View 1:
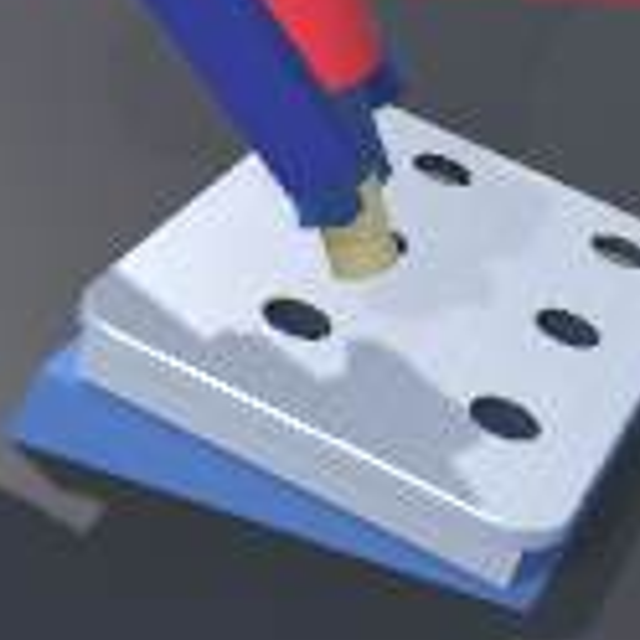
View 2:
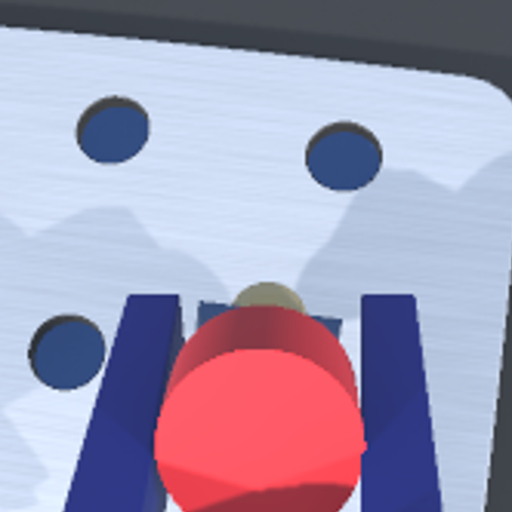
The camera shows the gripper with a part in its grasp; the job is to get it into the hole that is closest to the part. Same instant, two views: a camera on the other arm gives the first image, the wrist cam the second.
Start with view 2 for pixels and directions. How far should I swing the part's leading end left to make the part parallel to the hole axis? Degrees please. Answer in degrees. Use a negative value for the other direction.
-3

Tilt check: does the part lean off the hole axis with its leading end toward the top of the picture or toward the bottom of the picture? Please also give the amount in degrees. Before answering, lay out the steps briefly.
Leading end at (267, 318)
30 mm back along its center line: (262, 401)
If it were straight, that would be at (247, 232)
The difference has a component of 156.0 px toward the bottom of the picture
At about 9.81 px/mm, that's 156.0 / 9.81 = 15.9 mm
Its rear end leans asin(15.9 / 30) = 32° that way, so its leading end points toward the top of the picture
So: 32° up

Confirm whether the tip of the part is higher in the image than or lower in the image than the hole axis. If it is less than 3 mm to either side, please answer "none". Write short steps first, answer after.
Leading end at (267, 318), hole at (309, 384)
Gap along the axis ≈ 8.9 mm
Pushed straight in, it lands at (272, 338)
Its miss has a component of 45.7 px toward the top of the picture
Scale that way ≈ 7.76 px/mm
Offset = 45.7 / 7.76 = 5.9 mm
So: Higher

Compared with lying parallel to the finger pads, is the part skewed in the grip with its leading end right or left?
Left

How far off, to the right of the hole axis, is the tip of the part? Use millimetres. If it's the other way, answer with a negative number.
-4.7
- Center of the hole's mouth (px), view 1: (297, 318)
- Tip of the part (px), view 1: (365, 265)
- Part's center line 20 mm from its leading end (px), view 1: (327, 130)
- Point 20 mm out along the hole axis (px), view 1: (341, 192)
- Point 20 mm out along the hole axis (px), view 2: (302, 341)
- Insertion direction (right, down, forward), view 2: [0.00, 0.29, 0.96]
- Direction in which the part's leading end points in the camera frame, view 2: [-0.05, -0.26, 0.96]
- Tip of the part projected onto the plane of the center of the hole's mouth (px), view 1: (345, 319)
